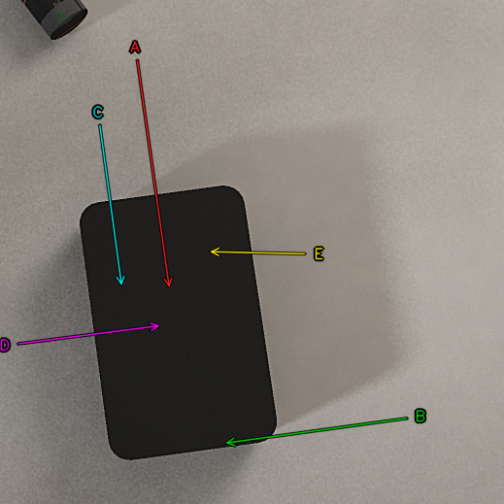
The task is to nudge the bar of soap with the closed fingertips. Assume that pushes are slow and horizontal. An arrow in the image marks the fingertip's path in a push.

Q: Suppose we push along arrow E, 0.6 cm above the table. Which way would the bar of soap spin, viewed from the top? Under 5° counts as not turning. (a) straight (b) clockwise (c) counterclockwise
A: c
